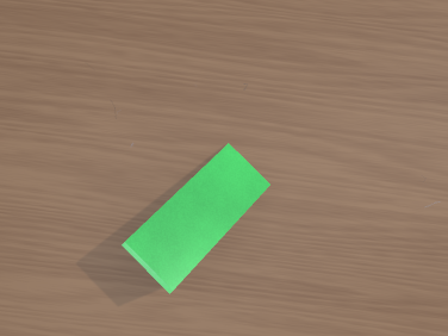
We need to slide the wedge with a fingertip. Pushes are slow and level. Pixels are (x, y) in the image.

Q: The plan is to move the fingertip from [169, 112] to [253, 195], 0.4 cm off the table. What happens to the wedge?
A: It slides, and turns clockwise by about 35° (seen from above).
